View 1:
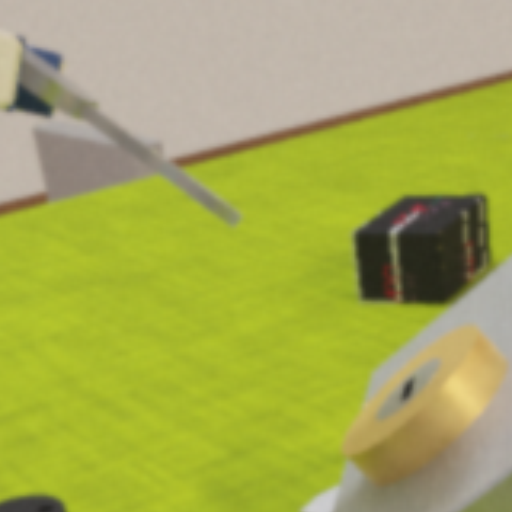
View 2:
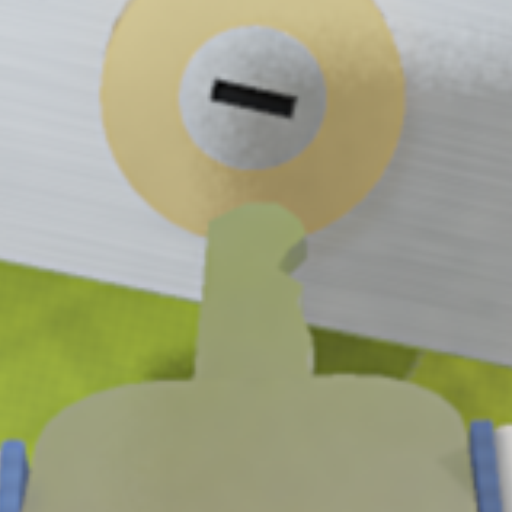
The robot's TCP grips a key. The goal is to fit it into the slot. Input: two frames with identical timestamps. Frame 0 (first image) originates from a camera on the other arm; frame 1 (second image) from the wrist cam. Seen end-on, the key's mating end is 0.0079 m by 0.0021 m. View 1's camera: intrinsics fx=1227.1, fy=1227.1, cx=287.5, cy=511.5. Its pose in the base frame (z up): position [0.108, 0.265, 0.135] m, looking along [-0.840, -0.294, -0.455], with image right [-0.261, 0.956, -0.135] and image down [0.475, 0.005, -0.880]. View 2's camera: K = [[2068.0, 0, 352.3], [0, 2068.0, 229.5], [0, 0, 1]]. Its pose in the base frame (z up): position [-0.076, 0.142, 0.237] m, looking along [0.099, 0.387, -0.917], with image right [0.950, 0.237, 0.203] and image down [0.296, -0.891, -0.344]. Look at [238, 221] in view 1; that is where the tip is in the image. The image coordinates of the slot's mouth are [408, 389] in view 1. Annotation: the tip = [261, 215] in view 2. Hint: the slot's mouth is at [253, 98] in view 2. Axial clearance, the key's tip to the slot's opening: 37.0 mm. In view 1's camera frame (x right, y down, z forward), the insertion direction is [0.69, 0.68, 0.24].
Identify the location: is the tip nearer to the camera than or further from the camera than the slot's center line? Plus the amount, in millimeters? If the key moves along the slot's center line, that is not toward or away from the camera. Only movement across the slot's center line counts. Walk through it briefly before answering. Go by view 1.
View 1: tip at [238, 221], slot at [408, 389]
View 2: tip at [261, 215], slot at [253, 98]
Let g be the gap along the axis, d the offset away from view 1's camera, and s the offset to the right in view 1
s ≈ -1.0 mm
In view 1 it looks 36.1 mm out along the axis: 0.97 g + 0.23 d = 36.1
In view 2 it looks -0.6 mm across the axis (right is positive): -1.0 d + 0.02 s = -0.6
Solving: g = 37.1 mm, d = 0.6 mm
Answer: further, 0.6 mm
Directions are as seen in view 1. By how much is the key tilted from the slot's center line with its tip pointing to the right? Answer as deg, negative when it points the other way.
10
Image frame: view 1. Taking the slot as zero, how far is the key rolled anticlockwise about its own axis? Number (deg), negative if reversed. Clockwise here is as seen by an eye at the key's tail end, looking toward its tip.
16
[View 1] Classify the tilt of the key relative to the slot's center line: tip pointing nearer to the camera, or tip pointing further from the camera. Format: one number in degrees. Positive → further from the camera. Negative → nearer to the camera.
-4
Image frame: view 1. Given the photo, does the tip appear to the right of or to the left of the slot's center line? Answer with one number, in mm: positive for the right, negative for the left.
-1.0
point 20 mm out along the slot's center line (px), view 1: [320, 298]
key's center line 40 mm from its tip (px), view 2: [250, 507]
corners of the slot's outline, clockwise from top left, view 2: [214, 77], [297, 96], [292, 119], [208, 100]
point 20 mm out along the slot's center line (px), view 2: [259, 149]
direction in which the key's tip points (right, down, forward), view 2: [-0.02, -0.45, 0.90]
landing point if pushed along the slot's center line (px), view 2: [248, 110]
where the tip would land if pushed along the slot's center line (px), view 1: [402, 393]
